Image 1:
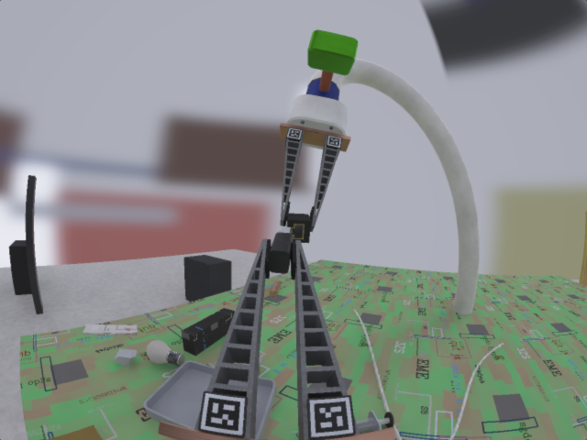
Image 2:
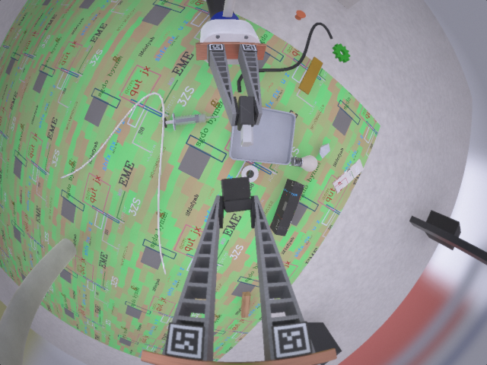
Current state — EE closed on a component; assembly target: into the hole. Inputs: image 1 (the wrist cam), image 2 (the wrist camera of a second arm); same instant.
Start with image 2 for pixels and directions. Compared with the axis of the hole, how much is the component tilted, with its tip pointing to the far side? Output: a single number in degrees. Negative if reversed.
-7

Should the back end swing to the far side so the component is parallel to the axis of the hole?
no

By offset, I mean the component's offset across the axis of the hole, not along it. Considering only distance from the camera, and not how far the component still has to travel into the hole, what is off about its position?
It is too close to the camera

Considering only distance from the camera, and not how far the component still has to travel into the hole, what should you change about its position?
Move it farther from the camera

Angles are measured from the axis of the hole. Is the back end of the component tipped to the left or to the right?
right

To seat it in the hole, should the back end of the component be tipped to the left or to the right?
left

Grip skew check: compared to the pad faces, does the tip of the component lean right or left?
left

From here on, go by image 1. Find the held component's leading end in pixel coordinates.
(285, 233)

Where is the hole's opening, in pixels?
(298, 231)

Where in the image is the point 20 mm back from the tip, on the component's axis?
(283, 245)

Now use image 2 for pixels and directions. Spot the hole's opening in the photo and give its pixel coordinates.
(234, 178)

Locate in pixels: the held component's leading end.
(246, 144)

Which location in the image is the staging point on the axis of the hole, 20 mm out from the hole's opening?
(231, 154)

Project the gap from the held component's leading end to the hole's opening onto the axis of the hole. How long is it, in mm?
26 mm

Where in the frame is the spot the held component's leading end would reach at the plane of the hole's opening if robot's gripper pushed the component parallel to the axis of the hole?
(249, 176)

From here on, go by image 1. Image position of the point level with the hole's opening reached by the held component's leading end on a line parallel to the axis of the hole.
(285, 224)
